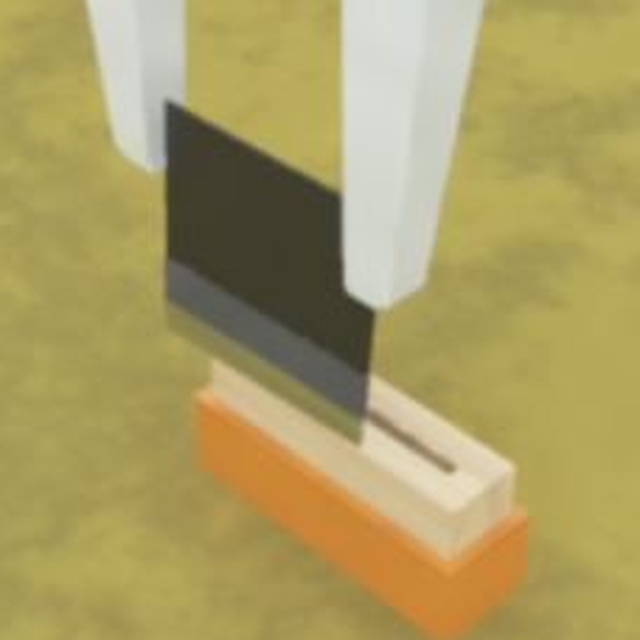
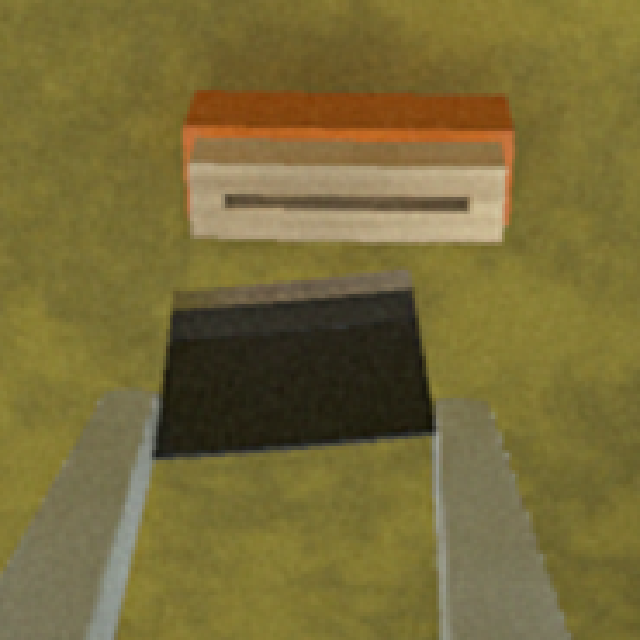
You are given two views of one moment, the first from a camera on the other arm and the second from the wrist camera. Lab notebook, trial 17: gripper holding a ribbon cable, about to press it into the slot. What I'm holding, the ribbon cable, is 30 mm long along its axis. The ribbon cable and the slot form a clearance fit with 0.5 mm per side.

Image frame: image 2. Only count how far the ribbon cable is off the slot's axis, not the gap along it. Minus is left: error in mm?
-5.4 mm
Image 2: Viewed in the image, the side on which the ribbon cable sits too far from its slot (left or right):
Left
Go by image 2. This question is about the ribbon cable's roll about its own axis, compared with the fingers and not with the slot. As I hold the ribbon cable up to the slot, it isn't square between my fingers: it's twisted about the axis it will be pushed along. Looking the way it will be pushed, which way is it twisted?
Counterclockwise
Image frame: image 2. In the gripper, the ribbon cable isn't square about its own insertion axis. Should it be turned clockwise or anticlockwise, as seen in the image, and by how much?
clockwise, 6°
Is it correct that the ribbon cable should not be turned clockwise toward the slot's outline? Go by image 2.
No
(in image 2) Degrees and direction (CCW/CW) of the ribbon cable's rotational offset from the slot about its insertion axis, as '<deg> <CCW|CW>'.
6 CCW
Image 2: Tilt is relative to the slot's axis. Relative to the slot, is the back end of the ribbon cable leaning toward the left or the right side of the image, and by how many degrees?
Toward the right side, 4 degrees
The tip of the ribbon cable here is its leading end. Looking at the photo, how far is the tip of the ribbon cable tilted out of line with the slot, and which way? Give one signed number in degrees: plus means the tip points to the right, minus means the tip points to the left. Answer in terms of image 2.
-4°
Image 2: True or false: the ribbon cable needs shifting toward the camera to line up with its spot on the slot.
True
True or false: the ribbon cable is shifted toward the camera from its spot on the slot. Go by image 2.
False
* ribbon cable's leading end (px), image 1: (261, 383)
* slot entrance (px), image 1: (356, 405)
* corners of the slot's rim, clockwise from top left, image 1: (261, 350), (272, 343), (460, 466), (448, 474)
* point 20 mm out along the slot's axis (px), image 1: (360, 255)
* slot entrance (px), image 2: (346, 204)
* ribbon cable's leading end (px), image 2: (291, 284)
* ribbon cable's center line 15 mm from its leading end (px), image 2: (292, 360)
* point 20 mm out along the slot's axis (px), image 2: (341, 298)
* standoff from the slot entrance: 4.4 mm
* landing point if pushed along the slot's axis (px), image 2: (293, 264)
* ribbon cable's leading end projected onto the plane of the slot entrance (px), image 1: (261, 414)
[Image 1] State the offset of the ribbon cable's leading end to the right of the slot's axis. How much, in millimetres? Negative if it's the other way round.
-10.2
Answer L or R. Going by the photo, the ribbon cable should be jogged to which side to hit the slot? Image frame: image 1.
R
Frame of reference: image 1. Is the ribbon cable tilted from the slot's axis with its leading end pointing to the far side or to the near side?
far side
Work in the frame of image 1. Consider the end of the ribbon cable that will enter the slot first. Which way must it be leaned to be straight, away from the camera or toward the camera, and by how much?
Toward the camera, 3°
